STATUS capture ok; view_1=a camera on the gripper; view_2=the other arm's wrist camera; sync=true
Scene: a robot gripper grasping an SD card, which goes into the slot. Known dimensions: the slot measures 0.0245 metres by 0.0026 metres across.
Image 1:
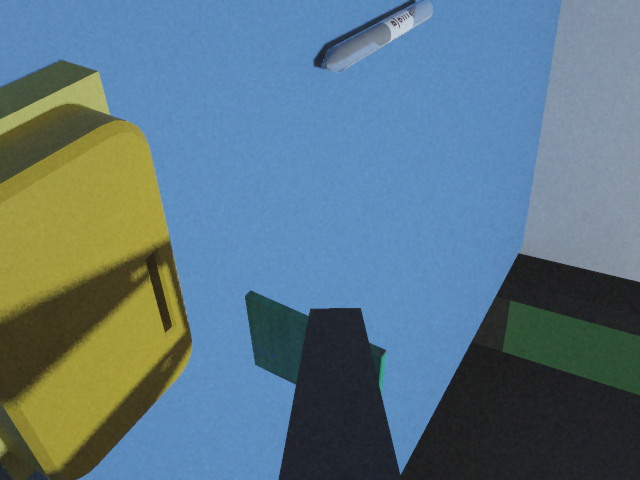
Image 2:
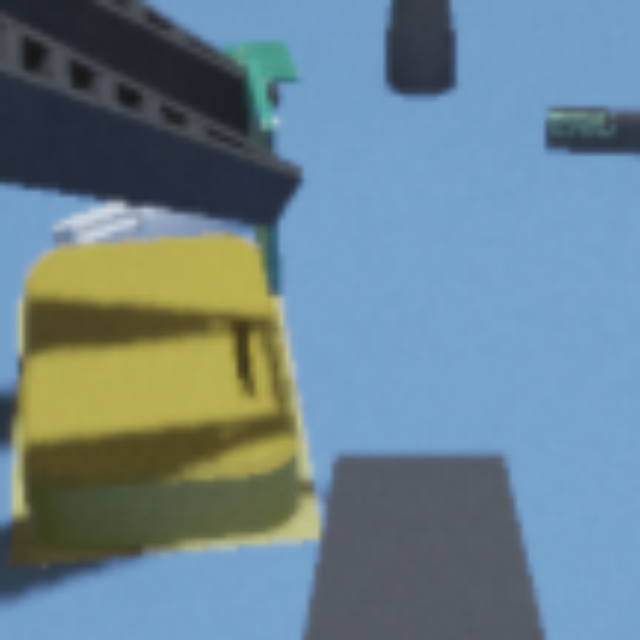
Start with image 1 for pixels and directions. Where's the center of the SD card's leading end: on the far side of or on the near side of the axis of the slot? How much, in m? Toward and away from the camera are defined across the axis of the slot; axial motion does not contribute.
far side, 0.0051 m
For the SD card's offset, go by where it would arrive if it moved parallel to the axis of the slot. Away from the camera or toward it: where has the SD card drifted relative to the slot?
Away from it
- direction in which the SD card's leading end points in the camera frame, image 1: [-0.87, -0.33, 0.37]
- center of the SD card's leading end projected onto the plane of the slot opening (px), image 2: (269, 365)
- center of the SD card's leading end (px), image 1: (252, 329)
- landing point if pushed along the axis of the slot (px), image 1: (177, 293)
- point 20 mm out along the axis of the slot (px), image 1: (232, 329)
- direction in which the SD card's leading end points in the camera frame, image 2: [0.00, 0.87, 0.50]
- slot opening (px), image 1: (161, 296)
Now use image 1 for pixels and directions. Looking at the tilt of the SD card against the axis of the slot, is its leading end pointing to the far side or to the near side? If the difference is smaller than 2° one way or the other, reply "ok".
ok
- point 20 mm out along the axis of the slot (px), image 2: (239, 261)
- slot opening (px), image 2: (243, 357)
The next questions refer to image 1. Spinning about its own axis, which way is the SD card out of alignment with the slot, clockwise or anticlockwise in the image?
It's out anticlockwise.
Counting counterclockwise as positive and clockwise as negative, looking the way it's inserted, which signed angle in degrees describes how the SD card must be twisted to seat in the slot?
-2°
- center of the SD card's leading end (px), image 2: (266, 260)
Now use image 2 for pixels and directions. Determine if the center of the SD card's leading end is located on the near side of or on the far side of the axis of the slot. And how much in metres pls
near side, 0.0030 m
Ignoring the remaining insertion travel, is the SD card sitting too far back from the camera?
No.
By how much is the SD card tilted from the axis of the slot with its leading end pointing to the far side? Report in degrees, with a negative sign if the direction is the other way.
0
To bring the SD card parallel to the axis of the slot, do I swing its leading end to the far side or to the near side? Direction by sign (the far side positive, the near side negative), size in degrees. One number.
0
